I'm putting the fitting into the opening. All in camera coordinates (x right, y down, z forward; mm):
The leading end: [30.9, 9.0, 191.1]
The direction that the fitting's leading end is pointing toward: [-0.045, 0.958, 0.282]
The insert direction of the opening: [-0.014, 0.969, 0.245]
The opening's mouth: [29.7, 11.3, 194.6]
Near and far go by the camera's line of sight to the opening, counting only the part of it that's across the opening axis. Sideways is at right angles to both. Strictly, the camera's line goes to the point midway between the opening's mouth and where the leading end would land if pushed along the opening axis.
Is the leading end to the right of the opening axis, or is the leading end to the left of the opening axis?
right

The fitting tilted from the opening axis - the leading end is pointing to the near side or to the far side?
far side

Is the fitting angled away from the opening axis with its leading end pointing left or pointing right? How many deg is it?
2° left

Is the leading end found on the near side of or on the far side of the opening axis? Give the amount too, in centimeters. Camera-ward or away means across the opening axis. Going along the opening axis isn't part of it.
0.3 cm to the near side
